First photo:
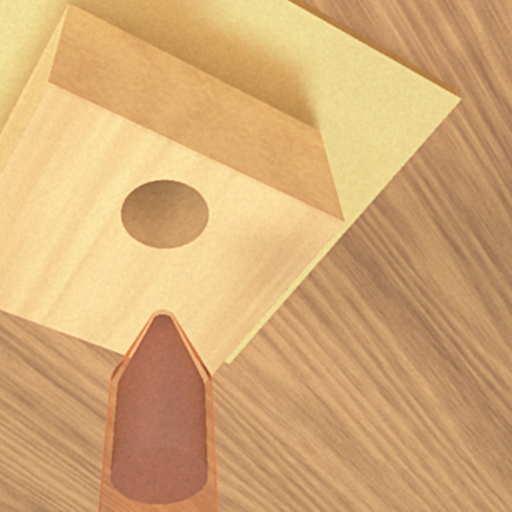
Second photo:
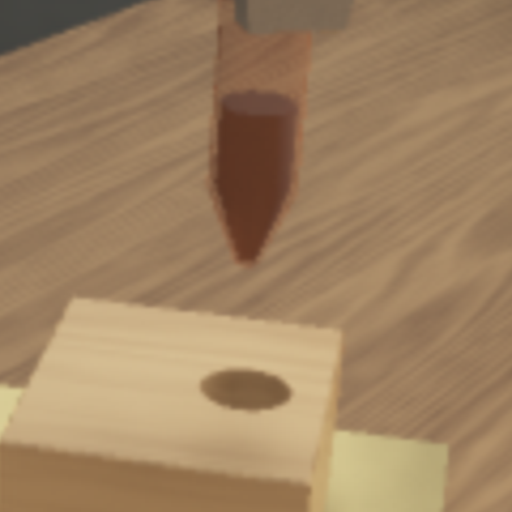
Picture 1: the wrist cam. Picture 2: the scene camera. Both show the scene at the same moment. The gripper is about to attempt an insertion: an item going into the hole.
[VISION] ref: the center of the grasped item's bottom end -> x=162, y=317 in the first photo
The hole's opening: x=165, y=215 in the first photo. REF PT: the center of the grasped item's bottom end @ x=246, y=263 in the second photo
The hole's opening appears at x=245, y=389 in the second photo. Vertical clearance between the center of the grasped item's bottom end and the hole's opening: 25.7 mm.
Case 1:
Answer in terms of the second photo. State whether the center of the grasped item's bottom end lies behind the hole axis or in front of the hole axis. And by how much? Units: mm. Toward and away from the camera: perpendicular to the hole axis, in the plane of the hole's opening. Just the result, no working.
In front, 0.7 mm
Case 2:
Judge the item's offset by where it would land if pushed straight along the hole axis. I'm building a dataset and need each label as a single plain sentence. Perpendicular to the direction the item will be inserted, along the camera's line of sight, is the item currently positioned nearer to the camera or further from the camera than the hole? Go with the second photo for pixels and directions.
It is positioned nearer to the camera.
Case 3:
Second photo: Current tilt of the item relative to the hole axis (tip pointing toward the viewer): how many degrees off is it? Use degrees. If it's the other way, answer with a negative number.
0
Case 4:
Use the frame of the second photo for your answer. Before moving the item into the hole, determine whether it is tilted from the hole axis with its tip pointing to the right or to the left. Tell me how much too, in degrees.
0°
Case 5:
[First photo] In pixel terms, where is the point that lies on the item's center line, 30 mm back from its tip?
x=159, y=472
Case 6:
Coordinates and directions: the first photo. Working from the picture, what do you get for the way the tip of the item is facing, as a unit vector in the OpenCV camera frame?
[-0.03, -0.58, 0.81]
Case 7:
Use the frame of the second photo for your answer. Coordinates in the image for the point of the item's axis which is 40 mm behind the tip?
x=263, y=51
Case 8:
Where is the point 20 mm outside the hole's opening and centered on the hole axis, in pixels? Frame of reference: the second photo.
x=254, y=291
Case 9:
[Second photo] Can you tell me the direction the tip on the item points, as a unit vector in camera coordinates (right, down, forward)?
[-0.04, 0.91, 0.41]
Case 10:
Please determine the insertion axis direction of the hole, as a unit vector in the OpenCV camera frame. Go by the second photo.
[-0.04, 0.91, 0.42]
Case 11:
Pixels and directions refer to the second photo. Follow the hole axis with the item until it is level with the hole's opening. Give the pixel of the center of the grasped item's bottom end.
x=235, y=390
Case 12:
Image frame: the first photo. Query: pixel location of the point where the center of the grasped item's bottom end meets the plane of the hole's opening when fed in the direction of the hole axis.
x=164, y=223
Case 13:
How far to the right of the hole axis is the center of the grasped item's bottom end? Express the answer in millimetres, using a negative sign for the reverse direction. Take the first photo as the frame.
-0.1
